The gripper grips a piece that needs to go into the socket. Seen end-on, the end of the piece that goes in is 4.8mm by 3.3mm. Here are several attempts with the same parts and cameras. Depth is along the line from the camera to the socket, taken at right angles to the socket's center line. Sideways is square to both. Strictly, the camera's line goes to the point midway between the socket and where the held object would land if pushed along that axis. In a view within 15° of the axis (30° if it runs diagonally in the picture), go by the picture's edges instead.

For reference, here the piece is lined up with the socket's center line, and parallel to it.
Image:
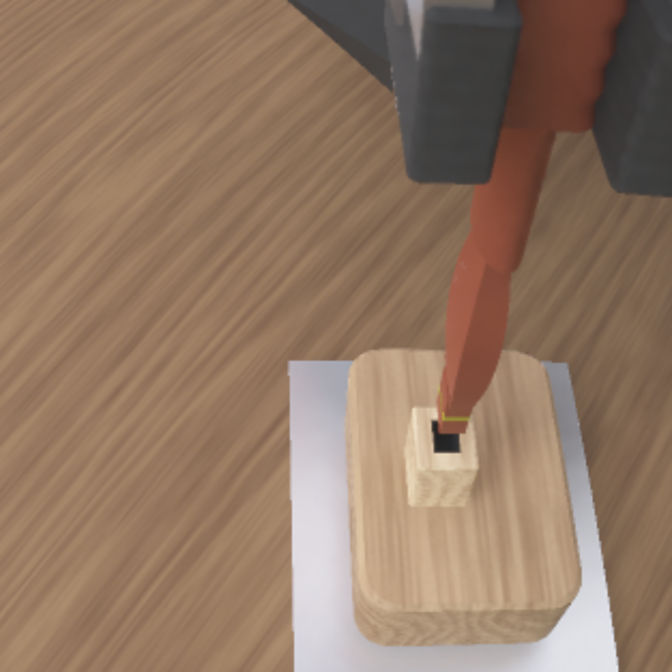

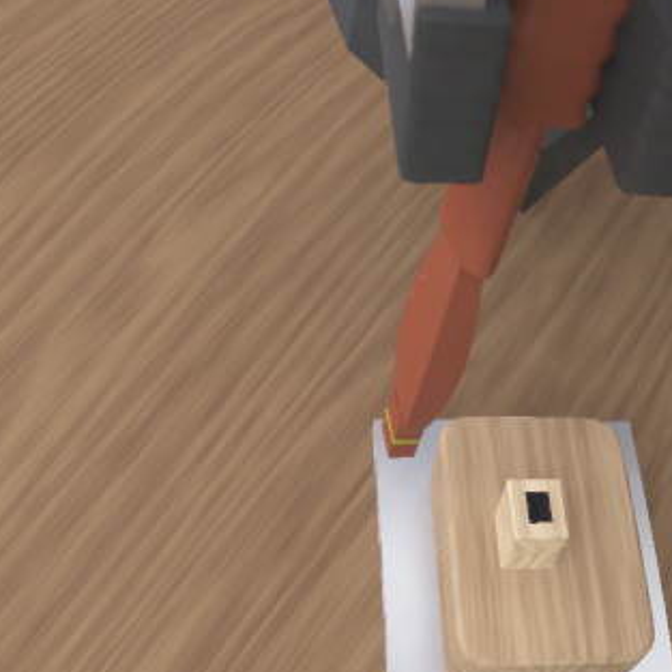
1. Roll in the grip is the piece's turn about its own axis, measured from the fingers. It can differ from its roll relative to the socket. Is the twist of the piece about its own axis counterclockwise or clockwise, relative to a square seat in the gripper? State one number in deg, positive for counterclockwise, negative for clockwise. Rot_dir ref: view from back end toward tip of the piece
6
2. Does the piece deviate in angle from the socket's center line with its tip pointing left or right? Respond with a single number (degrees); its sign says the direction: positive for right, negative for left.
-5
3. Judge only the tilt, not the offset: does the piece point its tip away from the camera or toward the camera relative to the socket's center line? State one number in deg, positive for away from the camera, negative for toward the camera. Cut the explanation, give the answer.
-7
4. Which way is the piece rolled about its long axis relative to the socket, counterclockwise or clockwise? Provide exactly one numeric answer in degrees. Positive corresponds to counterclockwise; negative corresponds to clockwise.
6
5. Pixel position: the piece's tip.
(397, 442)
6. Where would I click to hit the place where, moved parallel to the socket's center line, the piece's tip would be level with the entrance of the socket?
(385, 509)

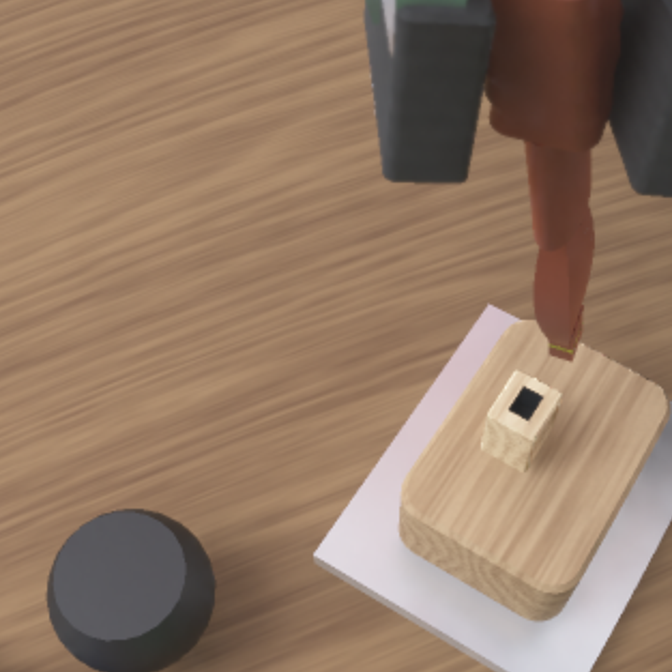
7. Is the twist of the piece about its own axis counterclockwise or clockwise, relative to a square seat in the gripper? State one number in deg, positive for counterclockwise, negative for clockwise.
-24
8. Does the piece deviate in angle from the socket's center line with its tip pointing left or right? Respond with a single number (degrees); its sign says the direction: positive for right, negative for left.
7
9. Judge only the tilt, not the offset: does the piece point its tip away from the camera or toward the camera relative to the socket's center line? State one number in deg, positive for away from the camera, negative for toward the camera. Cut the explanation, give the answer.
12
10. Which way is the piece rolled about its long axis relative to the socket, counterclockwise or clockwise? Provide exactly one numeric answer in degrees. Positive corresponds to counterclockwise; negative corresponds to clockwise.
9
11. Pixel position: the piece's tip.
(566, 343)
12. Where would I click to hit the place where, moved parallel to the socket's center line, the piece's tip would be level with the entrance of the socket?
(547, 404)

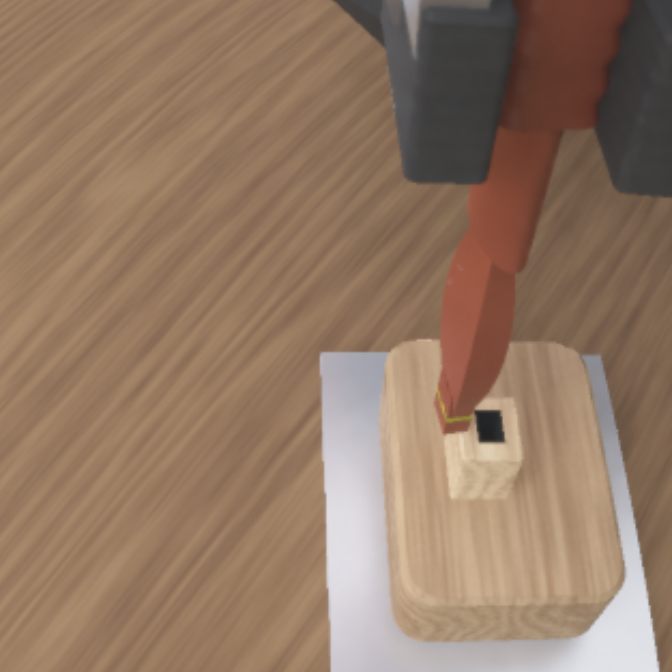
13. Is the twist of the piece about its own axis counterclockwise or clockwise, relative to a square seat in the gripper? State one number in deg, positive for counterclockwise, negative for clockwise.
9
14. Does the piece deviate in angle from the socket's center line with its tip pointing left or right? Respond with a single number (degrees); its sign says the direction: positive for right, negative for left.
0
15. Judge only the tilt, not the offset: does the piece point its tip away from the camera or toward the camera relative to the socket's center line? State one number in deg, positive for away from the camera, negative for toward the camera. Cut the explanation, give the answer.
0
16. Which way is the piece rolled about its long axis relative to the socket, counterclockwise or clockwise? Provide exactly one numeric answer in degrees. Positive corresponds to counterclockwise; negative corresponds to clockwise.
9
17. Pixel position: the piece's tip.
(450, 418)
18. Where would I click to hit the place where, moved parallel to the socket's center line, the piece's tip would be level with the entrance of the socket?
(449, 422)

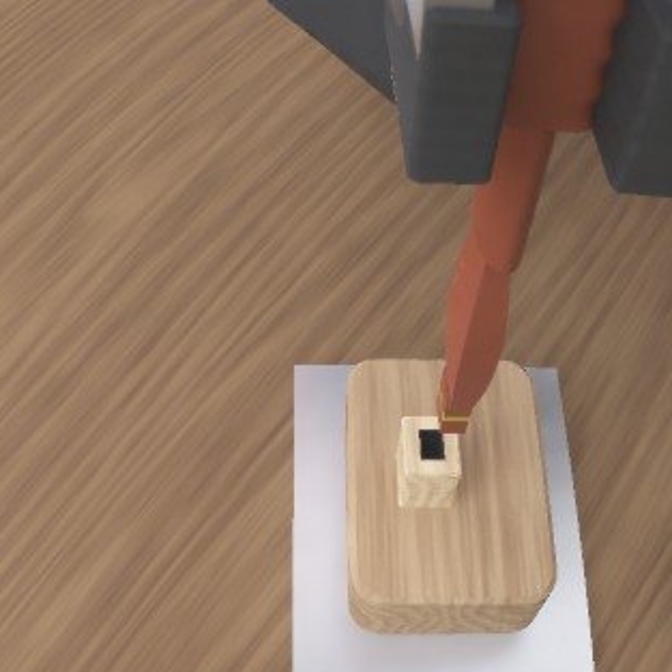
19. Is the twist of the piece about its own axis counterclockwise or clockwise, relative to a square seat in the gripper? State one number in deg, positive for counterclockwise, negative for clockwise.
0
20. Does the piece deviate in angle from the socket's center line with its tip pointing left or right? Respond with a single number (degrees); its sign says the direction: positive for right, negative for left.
0
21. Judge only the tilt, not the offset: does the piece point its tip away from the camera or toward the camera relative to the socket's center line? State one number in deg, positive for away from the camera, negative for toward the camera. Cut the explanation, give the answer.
-2
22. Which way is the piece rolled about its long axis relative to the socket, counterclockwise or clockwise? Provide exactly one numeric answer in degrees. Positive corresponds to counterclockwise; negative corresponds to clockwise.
1
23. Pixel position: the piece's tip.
(450, 418)
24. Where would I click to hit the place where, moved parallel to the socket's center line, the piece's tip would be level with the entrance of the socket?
(437, 472)

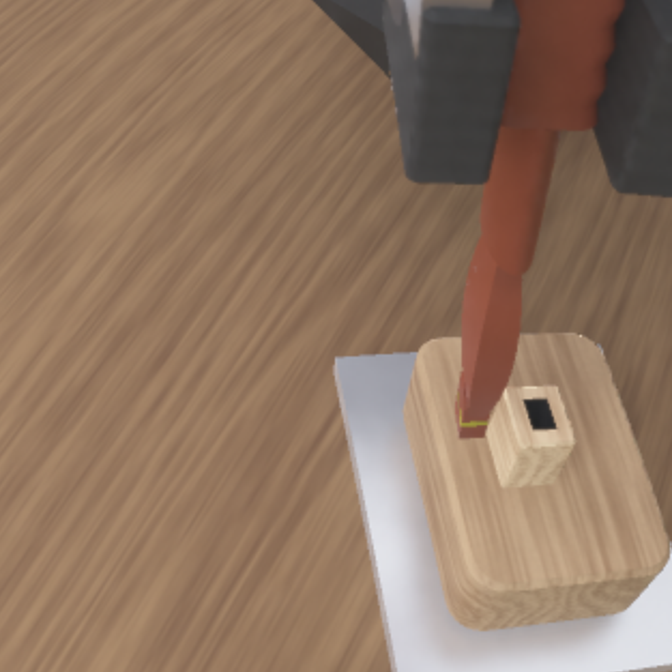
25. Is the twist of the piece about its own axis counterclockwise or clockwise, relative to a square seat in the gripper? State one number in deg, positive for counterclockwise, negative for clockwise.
0
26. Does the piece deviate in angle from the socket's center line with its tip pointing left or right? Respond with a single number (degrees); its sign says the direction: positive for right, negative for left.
4
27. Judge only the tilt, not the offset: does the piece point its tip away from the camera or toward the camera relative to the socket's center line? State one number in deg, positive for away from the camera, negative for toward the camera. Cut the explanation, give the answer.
3
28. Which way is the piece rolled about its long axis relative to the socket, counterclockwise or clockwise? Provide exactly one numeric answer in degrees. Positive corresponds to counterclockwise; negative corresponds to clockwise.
-7
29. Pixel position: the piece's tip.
(469, 423)
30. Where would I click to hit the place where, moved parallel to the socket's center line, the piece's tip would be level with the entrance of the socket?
(465, 433)
